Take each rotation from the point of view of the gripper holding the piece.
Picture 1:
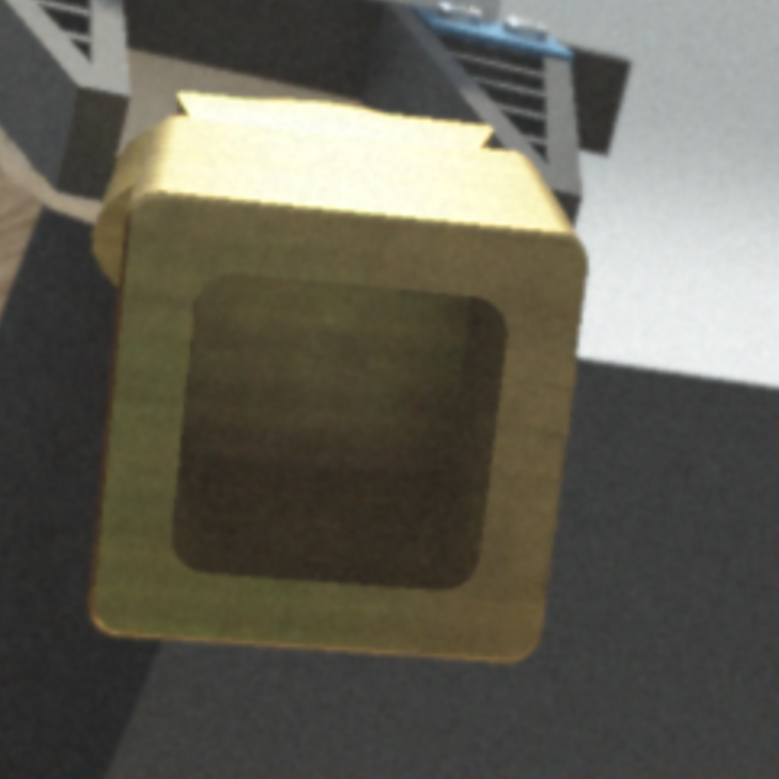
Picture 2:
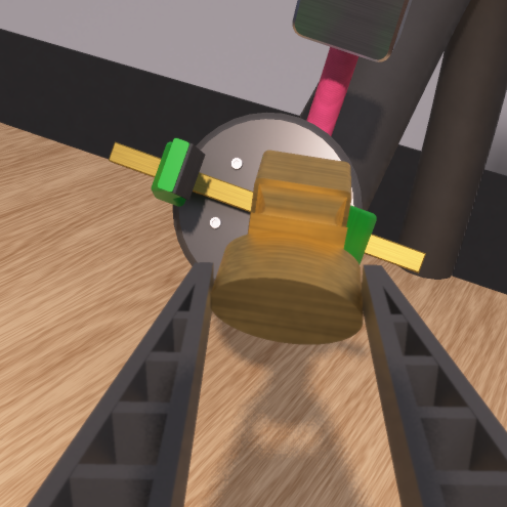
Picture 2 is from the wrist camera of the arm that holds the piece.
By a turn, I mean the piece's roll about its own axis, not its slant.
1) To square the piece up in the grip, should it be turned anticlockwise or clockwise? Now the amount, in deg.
Anticlockwise, 7°
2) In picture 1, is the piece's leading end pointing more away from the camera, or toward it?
Toward
